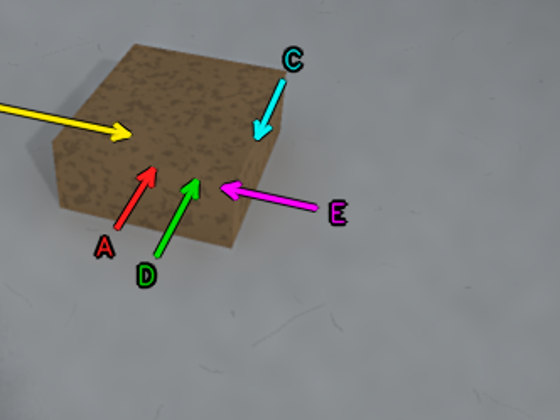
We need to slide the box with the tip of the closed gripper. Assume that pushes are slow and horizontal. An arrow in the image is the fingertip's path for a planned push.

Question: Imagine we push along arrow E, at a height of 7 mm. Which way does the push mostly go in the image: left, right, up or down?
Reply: left

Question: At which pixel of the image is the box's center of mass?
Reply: (178, 136)

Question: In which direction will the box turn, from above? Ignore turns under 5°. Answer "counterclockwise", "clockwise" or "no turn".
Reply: clockwise
